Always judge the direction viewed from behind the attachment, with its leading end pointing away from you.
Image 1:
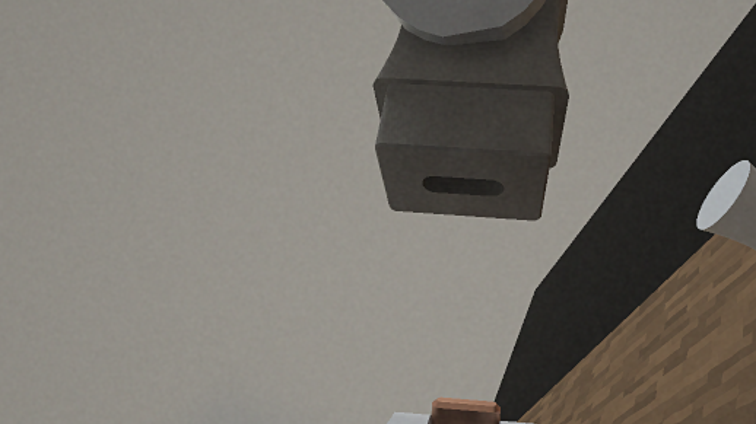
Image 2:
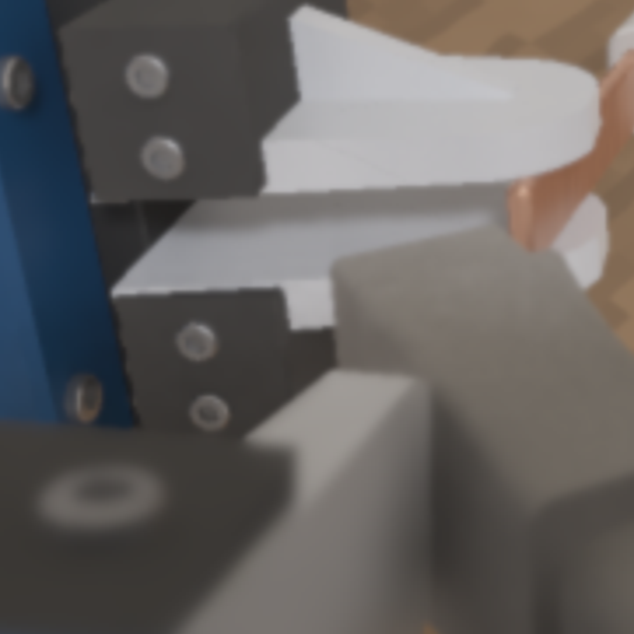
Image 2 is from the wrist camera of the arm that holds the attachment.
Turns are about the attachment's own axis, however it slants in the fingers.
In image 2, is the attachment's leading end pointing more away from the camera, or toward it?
Away

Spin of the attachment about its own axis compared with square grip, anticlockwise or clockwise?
Anticlockwise
